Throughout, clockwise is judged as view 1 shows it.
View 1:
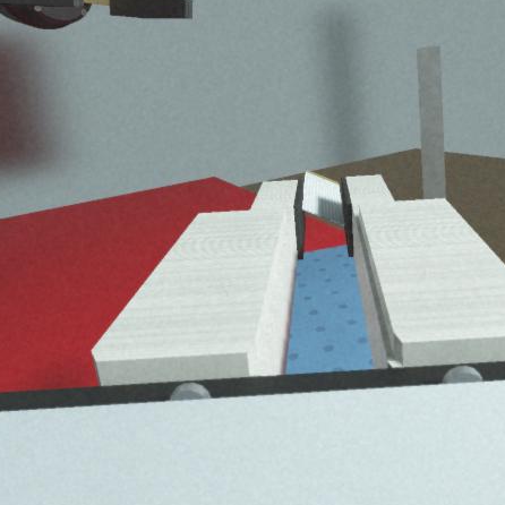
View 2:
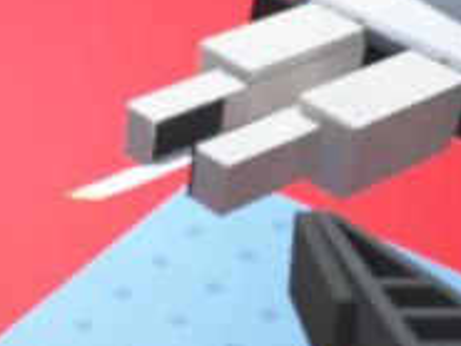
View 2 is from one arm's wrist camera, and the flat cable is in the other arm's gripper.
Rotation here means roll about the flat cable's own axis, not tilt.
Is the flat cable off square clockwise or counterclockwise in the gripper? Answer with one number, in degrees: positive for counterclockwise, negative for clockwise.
-26
